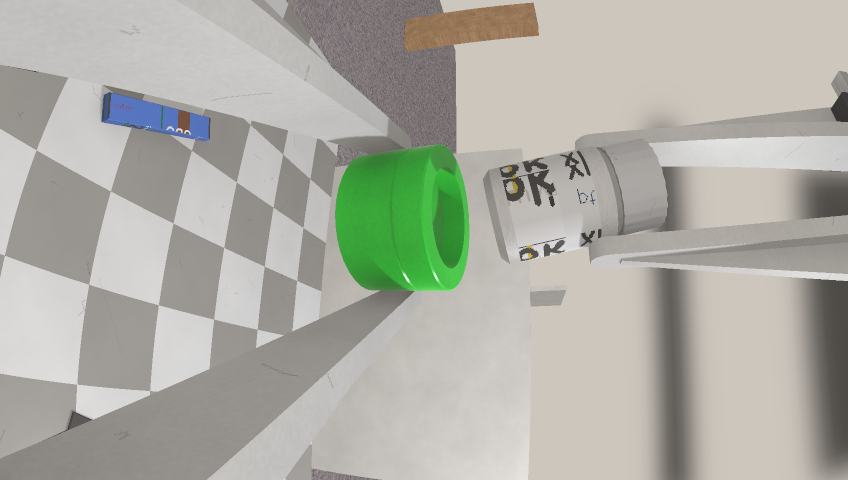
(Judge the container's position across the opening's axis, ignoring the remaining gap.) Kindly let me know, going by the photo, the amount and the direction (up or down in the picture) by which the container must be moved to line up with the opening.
Up, 1.1 mm
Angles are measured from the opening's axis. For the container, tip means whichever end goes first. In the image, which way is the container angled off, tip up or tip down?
Tip down
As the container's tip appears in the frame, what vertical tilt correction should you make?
Tip tilted up
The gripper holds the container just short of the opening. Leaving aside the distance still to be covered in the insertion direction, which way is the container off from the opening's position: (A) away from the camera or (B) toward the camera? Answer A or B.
A
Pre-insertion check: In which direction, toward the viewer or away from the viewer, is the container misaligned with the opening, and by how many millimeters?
Away from the viewer, 2.5 mm
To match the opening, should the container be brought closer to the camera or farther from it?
Closer
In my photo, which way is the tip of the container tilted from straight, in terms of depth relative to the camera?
Toward the camera
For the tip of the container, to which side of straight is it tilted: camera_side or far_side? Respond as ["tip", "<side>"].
["tip", "camera_side"]
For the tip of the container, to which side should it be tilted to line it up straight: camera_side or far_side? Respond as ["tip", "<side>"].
["tip", "far_side"]
